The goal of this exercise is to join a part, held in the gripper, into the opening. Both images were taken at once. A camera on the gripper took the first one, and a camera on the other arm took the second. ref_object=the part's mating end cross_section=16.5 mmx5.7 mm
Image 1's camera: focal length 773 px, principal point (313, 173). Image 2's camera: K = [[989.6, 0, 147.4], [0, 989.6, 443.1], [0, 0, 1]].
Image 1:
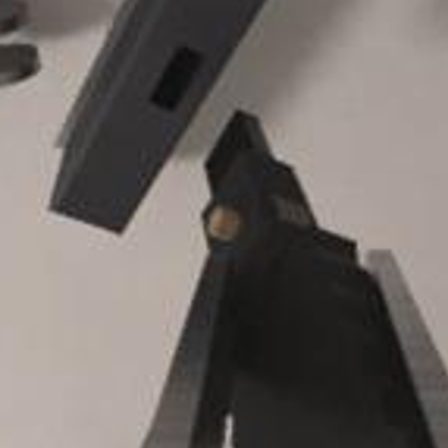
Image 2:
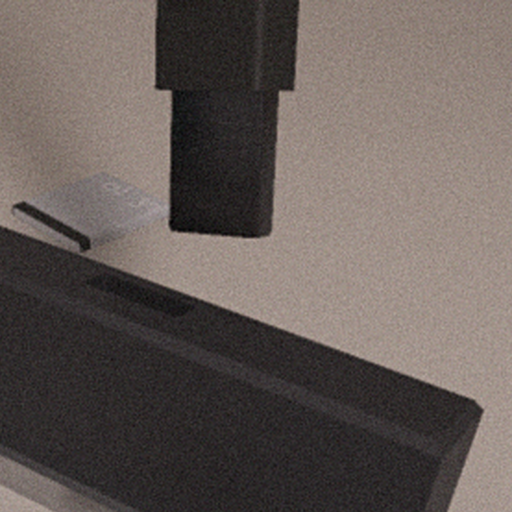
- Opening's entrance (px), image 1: (176, 79)
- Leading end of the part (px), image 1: (230, 140)
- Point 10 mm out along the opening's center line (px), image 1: (173, 106)
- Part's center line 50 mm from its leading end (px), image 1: (276, 282)
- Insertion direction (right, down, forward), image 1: [-0.07, -0.66, 0.75]
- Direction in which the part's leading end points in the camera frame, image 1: [-0.25, -0.52, 0.82]
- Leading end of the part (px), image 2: (219, 233)
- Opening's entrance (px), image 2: (139, 294)
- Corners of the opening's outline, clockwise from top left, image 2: (81, 281), (105, 273), (197, 307), (176, 317)
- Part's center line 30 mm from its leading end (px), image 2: (226, 33)
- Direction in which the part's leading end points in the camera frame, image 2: [-0.01, 0.95, 0.31]
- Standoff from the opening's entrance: 8.2 mm
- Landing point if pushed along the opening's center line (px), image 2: (210, 281)
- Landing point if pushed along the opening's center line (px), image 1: (230, 119)

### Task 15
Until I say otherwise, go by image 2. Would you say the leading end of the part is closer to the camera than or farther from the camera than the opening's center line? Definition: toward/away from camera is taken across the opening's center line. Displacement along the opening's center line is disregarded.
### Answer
Farther

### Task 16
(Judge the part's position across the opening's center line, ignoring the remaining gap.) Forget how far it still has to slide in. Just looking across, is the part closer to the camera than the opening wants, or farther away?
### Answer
farther away

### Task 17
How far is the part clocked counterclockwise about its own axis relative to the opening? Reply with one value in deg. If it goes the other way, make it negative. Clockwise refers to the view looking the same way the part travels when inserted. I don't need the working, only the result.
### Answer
-2

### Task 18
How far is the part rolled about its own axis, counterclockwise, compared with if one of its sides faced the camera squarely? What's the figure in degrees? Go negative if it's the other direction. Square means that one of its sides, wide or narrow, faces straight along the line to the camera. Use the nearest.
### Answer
-30

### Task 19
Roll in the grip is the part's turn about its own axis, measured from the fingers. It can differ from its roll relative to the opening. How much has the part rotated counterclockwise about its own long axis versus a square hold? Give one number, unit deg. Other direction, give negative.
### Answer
-32

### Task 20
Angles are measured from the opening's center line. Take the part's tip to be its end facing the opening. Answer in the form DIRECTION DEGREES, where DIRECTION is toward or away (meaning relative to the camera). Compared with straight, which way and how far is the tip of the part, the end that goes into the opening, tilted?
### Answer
toward 10

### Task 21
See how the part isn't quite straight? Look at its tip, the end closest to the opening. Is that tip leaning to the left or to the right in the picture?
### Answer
Right

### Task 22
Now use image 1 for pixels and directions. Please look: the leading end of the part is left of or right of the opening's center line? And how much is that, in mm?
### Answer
Right, 12.8 mm
